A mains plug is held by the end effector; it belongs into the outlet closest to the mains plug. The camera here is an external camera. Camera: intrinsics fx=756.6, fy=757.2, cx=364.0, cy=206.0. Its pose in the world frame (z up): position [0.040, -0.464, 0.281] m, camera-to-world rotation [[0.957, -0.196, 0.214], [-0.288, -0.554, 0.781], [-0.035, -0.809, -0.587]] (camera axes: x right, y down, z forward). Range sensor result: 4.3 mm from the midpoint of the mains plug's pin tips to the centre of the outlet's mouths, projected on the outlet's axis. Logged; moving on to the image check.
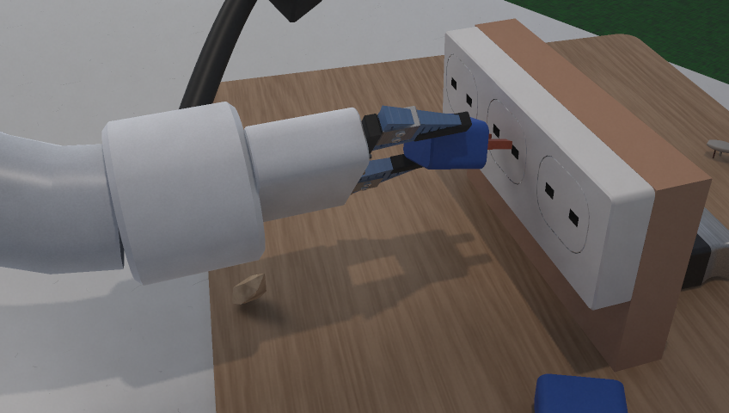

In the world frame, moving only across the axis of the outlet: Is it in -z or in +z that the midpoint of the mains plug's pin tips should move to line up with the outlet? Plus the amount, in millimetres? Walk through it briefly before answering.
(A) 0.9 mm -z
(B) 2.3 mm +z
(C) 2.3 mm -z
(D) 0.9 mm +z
Move down in the image ≈ 1.1 mm, along [0.00, -0.56, -0.83]
Move away from the camera ≈ 2.4 mm, along [0.00, 0.83, -0.56]
z: 1.1 × -0.83 + 2.4 × -0.56 = -2.3 mm
Answer: C
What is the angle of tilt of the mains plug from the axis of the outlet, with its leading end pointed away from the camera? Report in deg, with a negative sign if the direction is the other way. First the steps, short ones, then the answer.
If it were straight, the mains plug would be seen about 67° from end-on
It's seen about 62° from end-on
Its tail end leans 67 - 62 = 5° toward the camera, so its leading end points away from the camera
Answer: +5
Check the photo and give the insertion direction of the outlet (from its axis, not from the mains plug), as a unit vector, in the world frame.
[1.00, 0.00, 0.00]
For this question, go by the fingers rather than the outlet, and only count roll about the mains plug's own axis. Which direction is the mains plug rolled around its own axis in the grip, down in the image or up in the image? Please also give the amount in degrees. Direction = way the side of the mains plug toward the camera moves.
Down, 29°
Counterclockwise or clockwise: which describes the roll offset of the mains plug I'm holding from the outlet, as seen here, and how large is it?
Counterclockwise, 20°.
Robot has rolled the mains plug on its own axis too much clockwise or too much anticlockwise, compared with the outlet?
anticlockwise
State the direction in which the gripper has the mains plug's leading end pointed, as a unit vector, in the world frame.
[0.98, -0.02, -0.19]
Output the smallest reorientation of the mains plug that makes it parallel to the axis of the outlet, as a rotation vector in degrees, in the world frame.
[0, -11, 1]
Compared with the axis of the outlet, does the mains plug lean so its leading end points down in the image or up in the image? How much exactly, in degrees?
Down, 10°
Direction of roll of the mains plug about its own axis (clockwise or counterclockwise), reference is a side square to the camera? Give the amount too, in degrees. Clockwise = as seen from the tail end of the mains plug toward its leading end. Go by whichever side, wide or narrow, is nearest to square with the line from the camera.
Clockwise, 10°
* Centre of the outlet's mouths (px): (505, 141)
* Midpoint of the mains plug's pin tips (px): (499, 140)
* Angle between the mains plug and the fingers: 11°
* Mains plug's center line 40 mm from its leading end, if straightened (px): (424, 154)
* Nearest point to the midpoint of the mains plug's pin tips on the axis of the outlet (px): (497, 142)
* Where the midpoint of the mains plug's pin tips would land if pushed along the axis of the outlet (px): (506, 138)
